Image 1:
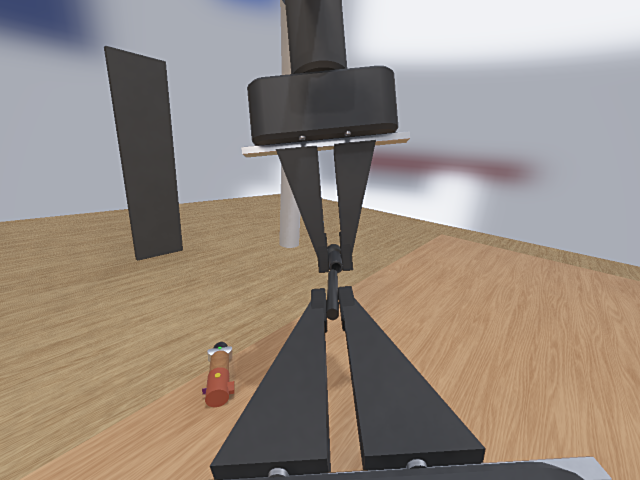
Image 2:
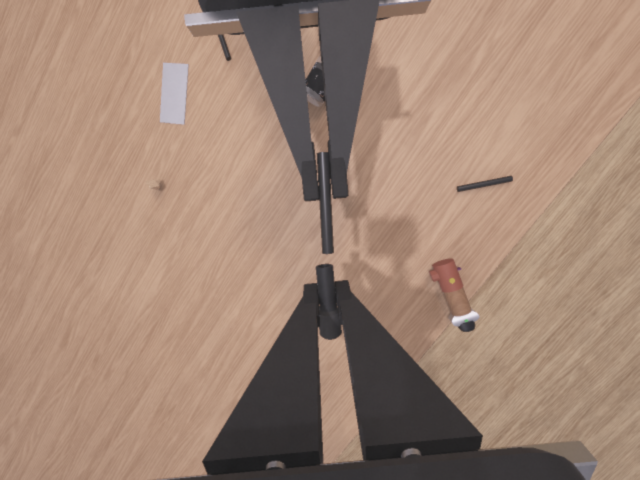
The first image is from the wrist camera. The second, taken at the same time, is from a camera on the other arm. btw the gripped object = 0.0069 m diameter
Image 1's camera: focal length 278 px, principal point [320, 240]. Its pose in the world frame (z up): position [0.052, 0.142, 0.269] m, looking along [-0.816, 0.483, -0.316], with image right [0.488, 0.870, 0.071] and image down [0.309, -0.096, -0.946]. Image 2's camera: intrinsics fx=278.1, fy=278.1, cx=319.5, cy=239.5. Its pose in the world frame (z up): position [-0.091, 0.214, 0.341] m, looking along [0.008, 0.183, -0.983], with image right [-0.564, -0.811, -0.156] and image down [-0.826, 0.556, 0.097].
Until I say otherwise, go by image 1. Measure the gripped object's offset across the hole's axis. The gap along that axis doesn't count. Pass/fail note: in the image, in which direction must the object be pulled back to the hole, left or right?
Right
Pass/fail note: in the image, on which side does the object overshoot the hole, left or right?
Left
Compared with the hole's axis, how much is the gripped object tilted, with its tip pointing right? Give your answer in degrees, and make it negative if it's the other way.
+2
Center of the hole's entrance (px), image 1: [336, 267]
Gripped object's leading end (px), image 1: [332, 274]
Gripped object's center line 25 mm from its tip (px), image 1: [332, 289]
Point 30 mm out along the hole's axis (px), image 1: [338, 284]
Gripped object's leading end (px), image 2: [328, 253]
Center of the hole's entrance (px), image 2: [324, 265]
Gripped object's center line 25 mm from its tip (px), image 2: [325, 209]
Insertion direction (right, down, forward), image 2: [0.10, 0.98, 0.15]
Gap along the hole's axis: 0.66 cm
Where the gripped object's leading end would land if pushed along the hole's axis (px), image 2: [329, 264]
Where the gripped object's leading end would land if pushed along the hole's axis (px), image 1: [332, 270]
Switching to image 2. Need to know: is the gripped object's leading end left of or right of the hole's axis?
Right
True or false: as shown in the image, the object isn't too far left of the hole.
True
